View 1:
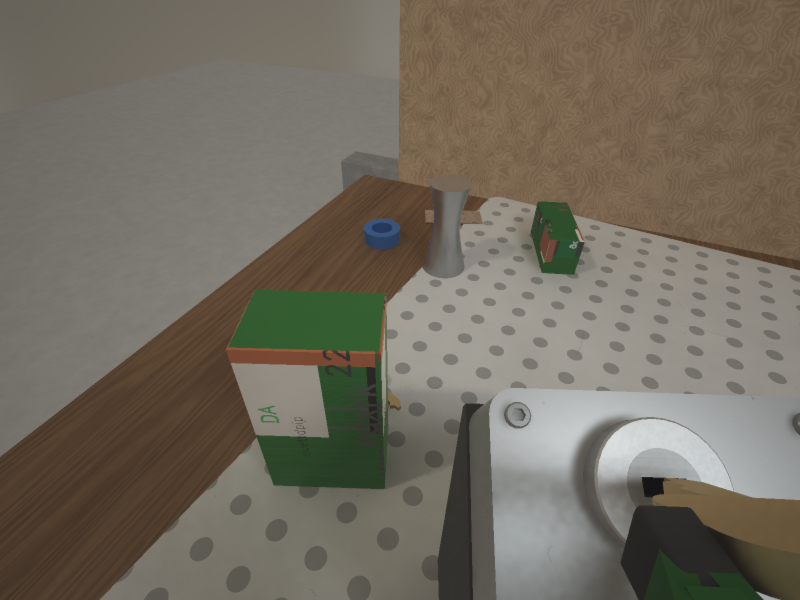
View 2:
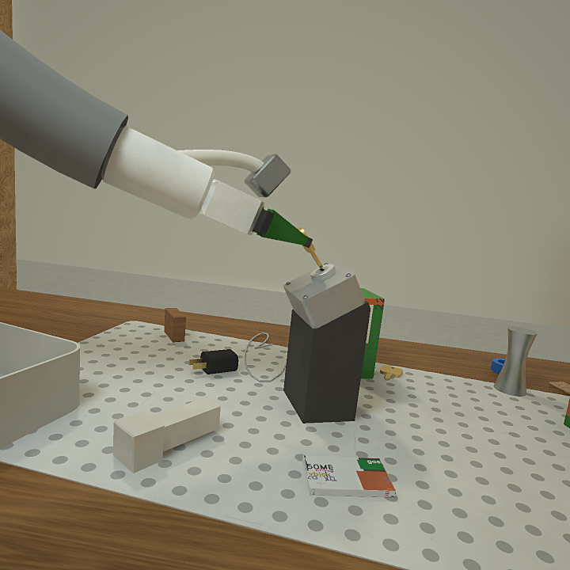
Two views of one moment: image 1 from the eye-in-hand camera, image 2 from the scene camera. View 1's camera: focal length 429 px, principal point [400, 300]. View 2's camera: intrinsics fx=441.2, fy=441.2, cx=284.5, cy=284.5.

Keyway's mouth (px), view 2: [321, 269]
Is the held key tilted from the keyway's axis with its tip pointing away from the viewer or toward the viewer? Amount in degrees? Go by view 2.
4° toward
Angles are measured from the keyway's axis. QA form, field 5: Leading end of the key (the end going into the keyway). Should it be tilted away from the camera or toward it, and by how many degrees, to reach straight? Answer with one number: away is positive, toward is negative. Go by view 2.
4°
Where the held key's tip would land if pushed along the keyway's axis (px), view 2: [322, 269]
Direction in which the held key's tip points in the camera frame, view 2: [0.53, 0.82, 0.22]
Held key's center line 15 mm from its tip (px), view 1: [724, 506]
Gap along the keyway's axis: 2 mm
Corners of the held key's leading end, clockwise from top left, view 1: [663, 477], [677, 478], [679, 495], [665, 494]
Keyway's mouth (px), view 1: [665, 487]
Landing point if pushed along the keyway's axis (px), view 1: [664, 486]
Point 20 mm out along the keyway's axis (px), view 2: [314, 250]
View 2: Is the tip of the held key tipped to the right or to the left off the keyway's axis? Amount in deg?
9° right
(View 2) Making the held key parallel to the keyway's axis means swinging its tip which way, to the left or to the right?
Left
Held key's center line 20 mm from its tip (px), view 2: [310, 250]
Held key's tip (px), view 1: [671, 486]
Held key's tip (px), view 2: [321, 267]
